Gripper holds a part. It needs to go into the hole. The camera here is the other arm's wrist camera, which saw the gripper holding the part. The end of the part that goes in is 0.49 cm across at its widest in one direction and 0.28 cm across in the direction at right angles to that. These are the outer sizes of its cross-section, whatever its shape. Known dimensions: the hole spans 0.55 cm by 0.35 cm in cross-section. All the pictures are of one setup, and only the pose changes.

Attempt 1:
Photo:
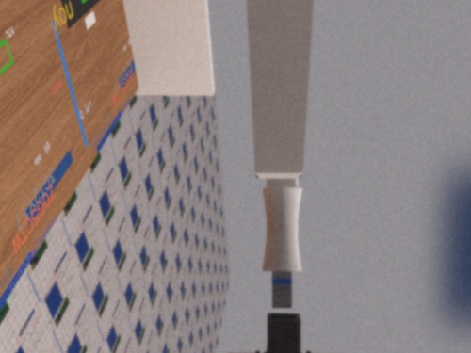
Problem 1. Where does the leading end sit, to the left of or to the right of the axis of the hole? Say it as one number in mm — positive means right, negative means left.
-0.6
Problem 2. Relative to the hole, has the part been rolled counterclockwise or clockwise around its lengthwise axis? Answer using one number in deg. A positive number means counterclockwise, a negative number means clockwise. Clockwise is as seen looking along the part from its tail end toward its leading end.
3
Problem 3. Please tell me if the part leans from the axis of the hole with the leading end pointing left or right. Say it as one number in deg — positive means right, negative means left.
1
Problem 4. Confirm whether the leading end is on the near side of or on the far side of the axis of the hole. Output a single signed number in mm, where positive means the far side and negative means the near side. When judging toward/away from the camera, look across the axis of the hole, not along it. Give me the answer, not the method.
5.6
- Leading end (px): (281, 307)
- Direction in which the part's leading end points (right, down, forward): [-0.01, 1.00, -0.06]
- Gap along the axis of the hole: 0.4 mm

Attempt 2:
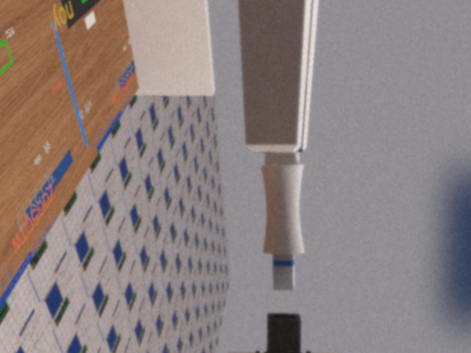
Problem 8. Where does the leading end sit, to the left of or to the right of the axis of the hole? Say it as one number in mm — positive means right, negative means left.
-0.1
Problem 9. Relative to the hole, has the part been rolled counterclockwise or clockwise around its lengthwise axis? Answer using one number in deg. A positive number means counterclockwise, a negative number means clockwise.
-9
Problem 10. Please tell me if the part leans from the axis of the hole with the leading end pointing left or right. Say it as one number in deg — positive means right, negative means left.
2
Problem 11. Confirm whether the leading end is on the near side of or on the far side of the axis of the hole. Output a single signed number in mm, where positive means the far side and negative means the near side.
2.9
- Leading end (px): (284, 288)
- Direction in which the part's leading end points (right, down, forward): [0.03, 0.99, 0.16]
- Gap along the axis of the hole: 6.0 mm

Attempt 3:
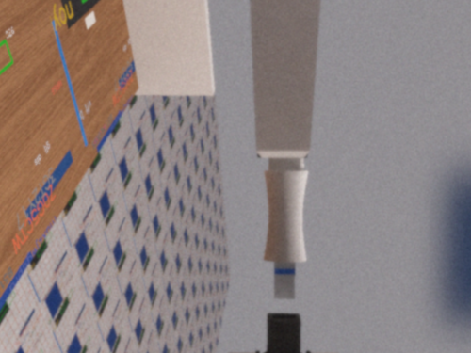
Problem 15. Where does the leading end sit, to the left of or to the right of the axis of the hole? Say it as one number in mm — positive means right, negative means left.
0.0
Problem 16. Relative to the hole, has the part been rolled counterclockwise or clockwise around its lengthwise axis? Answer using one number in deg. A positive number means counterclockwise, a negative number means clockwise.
0
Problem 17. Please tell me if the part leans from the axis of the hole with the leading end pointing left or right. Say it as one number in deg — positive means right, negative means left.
0
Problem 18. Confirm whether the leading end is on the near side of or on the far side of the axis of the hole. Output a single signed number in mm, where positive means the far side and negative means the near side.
0.0
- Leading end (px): (284, 297)
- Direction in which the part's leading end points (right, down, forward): [0.00, 0.99, 0.15]
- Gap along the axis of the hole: 4.6 mm

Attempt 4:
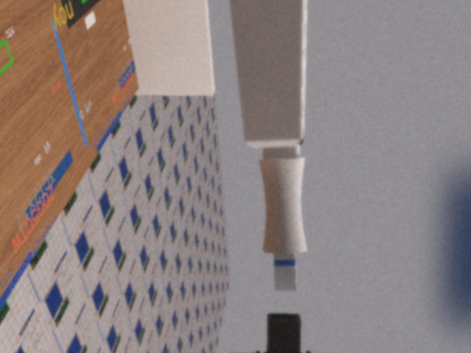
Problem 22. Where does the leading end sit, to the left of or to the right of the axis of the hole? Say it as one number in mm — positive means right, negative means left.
0.4
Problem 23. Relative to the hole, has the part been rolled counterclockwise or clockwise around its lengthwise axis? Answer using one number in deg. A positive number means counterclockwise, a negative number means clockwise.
-5
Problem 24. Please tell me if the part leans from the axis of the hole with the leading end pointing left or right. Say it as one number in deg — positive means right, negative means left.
3
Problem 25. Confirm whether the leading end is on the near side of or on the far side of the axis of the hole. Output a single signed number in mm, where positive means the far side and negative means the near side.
-3.2
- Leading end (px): (285, 288)
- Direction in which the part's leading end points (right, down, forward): [0.05, 0.97, 0.22]
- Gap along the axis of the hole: 7.6 mm

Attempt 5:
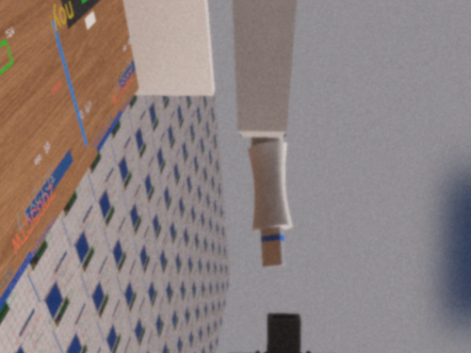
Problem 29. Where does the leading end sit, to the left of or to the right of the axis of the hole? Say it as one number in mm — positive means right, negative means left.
-2.4
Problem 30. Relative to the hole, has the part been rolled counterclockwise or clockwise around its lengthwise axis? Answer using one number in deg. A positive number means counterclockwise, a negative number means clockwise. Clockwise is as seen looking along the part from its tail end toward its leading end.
-19
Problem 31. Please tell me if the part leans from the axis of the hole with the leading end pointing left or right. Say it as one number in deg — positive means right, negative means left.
4
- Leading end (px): (274, 266)
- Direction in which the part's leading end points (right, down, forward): [0.05, 0.98, -0.20]
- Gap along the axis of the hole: 12.1 mm
